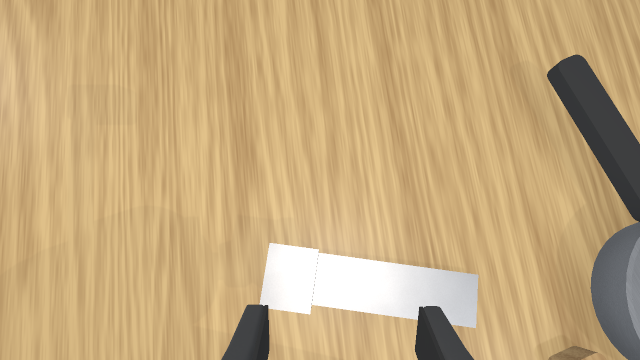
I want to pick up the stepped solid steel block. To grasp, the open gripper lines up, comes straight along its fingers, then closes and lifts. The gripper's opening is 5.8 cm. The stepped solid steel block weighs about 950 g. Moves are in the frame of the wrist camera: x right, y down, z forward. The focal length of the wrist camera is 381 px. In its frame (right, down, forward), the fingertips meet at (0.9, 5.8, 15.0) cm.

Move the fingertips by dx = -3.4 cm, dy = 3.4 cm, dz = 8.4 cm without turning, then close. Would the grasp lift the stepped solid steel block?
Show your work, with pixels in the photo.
Open fingertips: (231, 329) and (326, 330)
Their height above the table: 4.2 cm
Way in: clear.
Between the pads: nothing. They close 0.4 cm to the side of it.
Answer: No
